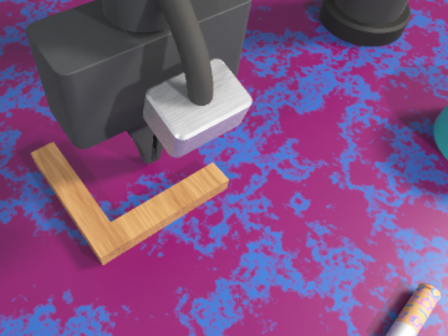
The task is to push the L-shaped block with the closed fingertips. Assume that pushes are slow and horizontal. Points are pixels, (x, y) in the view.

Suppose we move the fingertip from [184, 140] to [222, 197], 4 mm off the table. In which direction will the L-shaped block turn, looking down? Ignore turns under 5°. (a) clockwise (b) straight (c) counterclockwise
a
